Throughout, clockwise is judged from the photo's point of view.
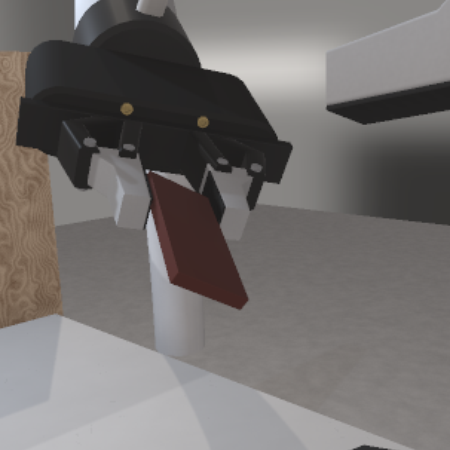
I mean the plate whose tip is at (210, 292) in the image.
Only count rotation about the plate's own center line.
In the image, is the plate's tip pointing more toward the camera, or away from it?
toward
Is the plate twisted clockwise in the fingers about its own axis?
yes
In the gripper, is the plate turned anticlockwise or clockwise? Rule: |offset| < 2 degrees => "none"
clockwise
